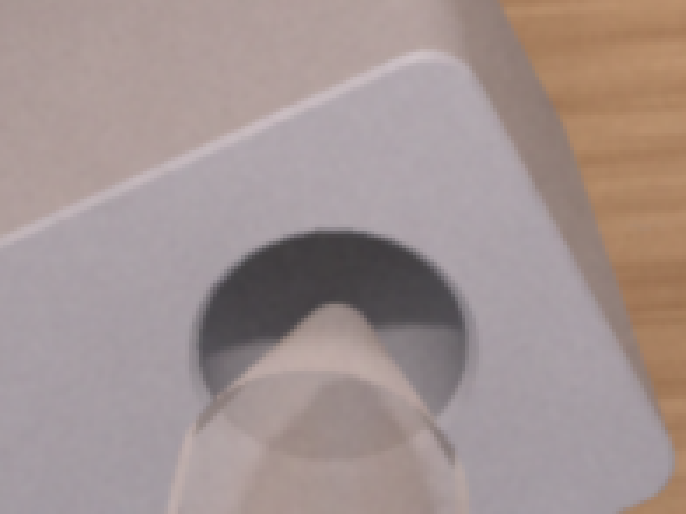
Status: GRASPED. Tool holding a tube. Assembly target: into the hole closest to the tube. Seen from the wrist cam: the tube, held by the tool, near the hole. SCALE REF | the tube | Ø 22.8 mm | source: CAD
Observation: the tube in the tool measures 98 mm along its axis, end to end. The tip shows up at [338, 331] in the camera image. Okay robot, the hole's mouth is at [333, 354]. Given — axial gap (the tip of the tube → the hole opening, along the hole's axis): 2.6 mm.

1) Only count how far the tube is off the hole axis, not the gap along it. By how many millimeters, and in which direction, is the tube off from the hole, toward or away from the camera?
4.2 mm toward the camera
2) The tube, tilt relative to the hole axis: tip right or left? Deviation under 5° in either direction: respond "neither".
Right
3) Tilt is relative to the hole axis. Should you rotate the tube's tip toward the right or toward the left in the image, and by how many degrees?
Toward the left, 7°
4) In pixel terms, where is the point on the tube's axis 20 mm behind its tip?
[321, 490]
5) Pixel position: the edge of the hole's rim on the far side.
[344, 466]
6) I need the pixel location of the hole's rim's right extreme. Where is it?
[468, 343]
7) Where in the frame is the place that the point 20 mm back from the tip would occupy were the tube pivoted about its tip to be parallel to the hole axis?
[354, 491]
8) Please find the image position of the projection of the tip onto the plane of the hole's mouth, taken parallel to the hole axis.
[336, 313]
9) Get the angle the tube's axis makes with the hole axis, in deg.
7°
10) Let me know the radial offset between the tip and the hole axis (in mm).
4.3 mm
